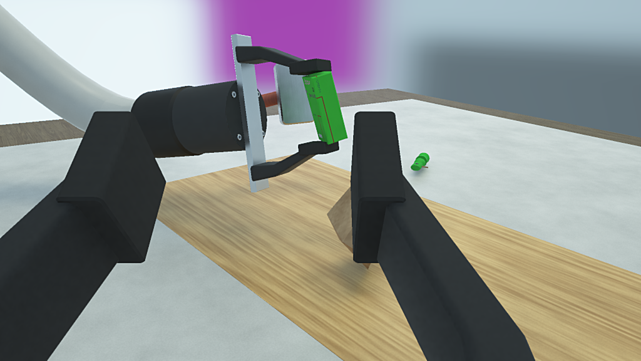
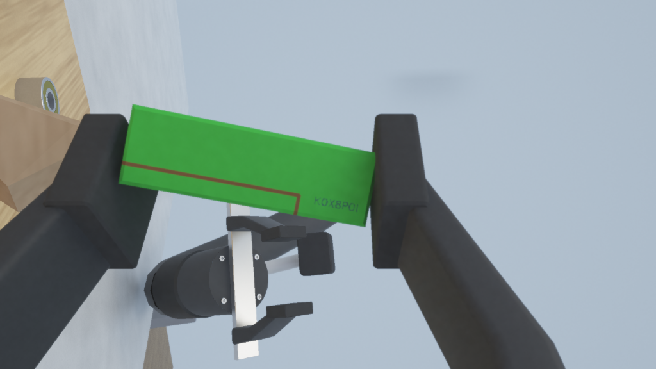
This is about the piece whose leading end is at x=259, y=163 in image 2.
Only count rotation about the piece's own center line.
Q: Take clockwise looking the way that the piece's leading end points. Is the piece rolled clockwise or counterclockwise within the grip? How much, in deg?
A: 11.2° clockwise
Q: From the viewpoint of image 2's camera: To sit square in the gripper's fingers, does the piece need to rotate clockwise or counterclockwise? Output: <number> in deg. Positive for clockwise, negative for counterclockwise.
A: -11.2
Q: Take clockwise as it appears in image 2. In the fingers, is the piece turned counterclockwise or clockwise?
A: clockwise
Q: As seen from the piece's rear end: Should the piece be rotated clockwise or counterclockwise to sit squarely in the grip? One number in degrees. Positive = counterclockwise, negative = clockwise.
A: 11.2
